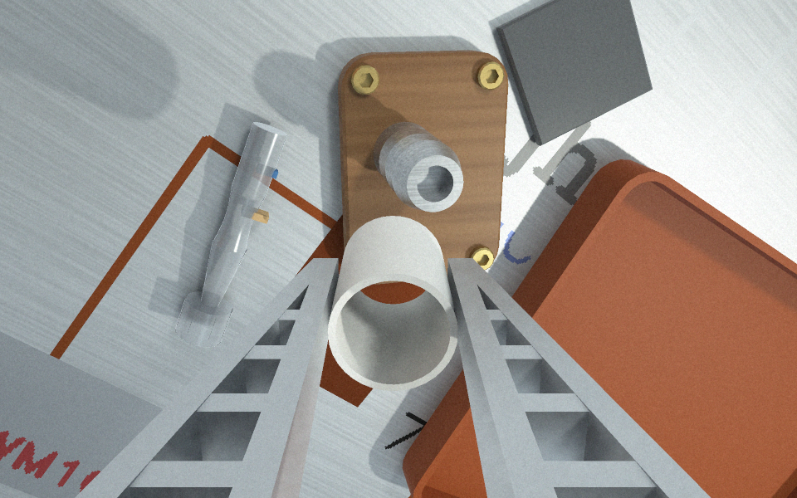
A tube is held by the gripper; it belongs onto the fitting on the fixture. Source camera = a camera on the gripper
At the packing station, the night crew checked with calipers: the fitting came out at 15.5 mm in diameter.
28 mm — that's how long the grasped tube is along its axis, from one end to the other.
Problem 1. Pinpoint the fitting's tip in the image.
(435, 184)
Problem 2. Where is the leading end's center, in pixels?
(393, 263)
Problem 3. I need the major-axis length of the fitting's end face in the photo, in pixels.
59
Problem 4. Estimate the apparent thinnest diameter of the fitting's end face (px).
54
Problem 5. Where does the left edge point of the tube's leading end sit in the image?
(342, 264)
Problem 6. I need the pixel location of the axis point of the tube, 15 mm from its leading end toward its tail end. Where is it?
(393, 296)
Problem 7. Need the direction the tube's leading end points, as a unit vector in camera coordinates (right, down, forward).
[0.00, -0.33, 0.95]
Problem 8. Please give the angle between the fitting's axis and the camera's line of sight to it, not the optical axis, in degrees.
22
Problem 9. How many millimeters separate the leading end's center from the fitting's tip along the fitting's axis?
19 mm
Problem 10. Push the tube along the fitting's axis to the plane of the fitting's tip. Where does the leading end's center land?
(373, 228)
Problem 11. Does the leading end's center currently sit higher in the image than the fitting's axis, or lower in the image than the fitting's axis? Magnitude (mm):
9 mm lower
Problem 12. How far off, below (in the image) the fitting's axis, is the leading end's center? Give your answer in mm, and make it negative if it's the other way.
+9
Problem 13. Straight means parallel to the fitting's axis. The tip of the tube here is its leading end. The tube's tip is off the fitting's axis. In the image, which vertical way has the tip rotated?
Down
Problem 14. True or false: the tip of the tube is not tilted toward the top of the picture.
True
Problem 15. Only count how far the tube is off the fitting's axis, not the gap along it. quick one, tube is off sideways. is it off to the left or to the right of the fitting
to the left
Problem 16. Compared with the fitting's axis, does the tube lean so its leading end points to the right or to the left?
right
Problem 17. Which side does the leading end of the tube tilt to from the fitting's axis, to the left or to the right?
right
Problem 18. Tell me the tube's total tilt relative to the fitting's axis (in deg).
12
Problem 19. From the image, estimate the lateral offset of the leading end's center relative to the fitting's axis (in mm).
16
